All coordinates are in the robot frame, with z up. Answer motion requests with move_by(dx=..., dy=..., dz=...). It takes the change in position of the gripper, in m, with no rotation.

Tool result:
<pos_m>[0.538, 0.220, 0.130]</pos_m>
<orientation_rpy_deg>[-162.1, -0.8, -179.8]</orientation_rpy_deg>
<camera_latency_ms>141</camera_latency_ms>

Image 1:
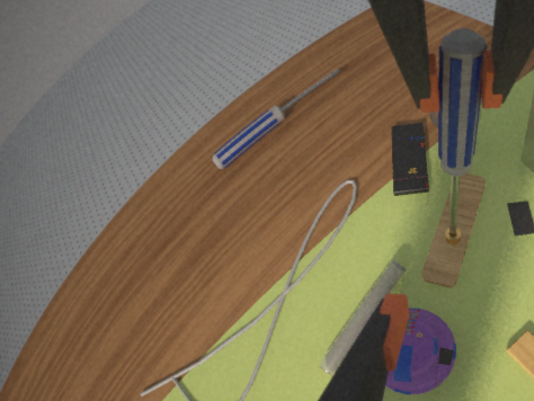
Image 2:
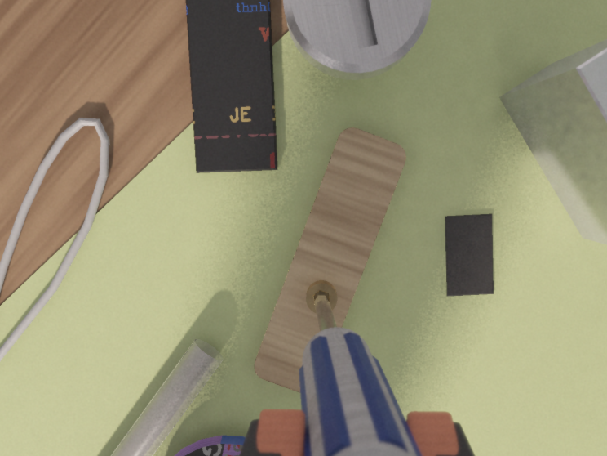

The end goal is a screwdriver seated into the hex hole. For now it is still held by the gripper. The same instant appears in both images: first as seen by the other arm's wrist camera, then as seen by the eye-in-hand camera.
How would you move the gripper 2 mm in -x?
move_by(dx=-0.002, dy=0.000, dz=0.000)
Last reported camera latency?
141 ms
